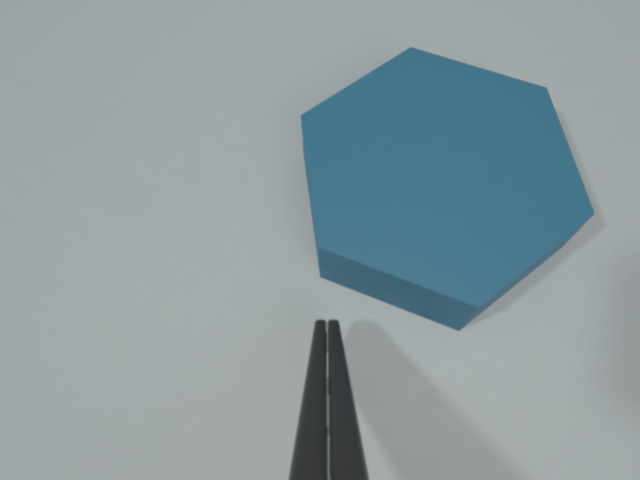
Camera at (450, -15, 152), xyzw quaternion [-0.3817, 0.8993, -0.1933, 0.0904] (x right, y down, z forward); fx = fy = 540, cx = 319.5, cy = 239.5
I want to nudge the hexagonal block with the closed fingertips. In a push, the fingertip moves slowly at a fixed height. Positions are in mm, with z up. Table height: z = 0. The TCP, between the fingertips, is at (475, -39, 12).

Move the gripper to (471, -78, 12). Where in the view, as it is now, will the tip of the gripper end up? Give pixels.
(435, 256)

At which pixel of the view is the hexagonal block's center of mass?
(433, 182)

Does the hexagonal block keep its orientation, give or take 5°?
No.
